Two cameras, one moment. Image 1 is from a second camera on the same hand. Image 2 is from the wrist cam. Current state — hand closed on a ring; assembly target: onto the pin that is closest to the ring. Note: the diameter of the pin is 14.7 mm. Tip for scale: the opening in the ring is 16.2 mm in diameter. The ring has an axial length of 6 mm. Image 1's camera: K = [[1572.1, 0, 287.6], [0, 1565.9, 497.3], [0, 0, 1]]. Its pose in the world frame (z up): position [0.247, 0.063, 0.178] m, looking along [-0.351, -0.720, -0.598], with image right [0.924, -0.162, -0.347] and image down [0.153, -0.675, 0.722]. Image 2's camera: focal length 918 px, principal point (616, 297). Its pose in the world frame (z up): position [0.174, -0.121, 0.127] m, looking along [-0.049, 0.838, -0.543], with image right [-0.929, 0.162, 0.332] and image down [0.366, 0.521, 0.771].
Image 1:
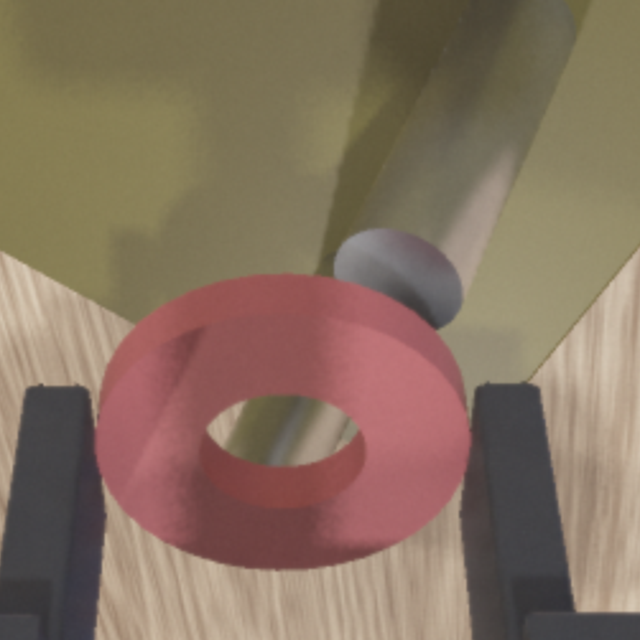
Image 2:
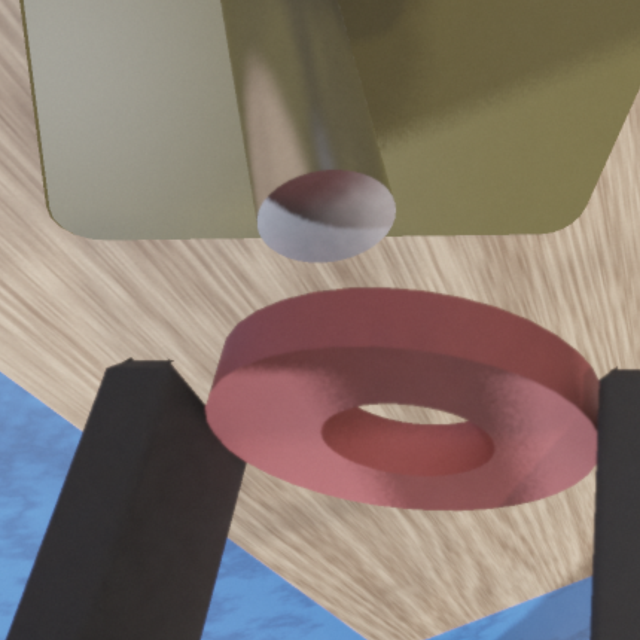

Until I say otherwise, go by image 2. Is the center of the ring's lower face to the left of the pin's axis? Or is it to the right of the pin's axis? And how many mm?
4.7 mm right
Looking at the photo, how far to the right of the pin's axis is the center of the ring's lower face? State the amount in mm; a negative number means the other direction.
4.7
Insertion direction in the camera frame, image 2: [-0.33, -0.77, 0.54]
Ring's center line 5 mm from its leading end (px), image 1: (282, 447)
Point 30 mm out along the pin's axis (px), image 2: (381, 455)
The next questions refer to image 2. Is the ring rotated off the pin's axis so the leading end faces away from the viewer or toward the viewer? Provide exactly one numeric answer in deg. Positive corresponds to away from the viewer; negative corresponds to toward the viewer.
-4
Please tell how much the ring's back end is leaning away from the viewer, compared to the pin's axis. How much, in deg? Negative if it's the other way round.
4
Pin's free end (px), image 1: (397, 282)
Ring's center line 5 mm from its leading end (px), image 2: (410, 435)
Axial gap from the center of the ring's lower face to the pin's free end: 23.4 mm
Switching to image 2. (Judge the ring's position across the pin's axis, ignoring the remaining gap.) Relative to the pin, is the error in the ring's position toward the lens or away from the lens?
Away from the lens
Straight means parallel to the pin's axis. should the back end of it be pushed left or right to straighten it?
right
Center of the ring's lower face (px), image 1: (282, 411)
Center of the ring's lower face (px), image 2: (417, 388)
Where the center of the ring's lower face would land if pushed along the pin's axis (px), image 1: (358, 263)
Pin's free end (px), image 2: (328, 218)
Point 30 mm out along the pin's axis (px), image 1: (303, 480)
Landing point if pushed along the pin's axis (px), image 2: (372, 216)
